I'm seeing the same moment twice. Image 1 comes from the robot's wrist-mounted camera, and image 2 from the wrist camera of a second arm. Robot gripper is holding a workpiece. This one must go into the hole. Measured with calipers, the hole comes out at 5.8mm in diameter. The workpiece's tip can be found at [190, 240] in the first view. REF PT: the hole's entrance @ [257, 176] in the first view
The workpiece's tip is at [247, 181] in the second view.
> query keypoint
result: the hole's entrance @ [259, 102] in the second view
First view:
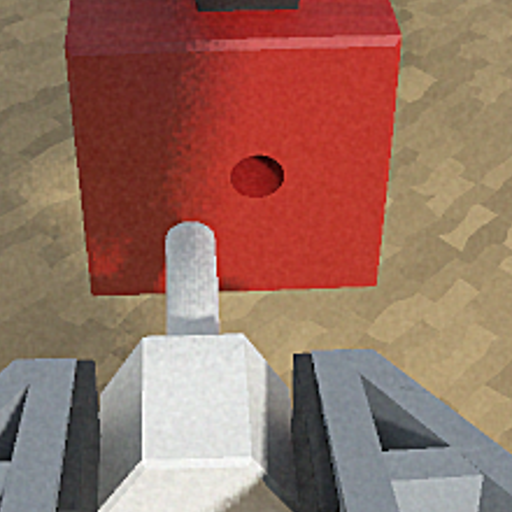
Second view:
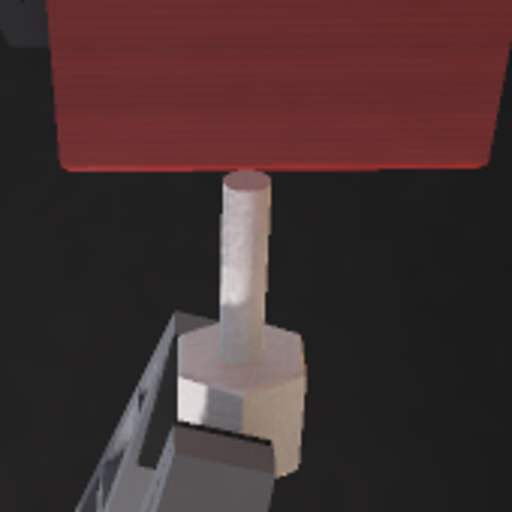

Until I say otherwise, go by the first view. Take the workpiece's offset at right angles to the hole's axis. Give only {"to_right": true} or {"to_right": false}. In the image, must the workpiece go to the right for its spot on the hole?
{"to_right": true}
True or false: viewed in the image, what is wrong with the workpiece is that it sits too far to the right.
False
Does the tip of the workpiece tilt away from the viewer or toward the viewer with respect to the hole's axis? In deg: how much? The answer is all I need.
0 deg
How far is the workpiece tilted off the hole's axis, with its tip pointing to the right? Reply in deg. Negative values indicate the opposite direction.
0
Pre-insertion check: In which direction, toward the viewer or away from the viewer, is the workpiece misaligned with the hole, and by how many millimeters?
Toward the viewer, 0.8 mm
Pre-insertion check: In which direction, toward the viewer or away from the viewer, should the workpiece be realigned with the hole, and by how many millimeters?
Away from the viewer, 0.8 mm
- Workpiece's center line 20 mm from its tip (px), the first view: [194, 392]
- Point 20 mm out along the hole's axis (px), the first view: [271, 308]
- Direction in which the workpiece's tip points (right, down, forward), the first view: [0.01, -0.62, 0.78]
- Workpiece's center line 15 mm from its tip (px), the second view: [242, 316]
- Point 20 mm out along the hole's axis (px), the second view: [250, 306]
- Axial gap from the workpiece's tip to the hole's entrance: 10.4 mm
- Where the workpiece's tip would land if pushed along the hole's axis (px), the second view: [251, 71]
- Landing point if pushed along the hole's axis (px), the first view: [188, 176]
